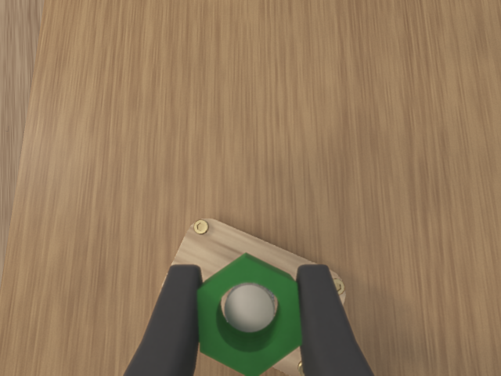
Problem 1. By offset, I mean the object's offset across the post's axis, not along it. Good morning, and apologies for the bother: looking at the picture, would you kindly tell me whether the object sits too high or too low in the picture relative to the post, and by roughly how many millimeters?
Too high, by 2.4 mm
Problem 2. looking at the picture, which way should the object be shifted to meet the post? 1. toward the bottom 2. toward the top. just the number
1
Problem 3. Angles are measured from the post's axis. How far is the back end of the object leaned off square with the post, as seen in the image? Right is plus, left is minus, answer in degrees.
3°
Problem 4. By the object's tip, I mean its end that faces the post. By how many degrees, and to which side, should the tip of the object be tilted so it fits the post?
3° to the right
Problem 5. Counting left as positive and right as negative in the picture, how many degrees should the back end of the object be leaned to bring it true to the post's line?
3°
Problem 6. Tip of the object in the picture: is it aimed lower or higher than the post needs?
higher
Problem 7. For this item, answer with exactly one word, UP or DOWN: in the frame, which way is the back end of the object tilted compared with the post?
DOWN
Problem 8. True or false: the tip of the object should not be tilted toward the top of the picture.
True
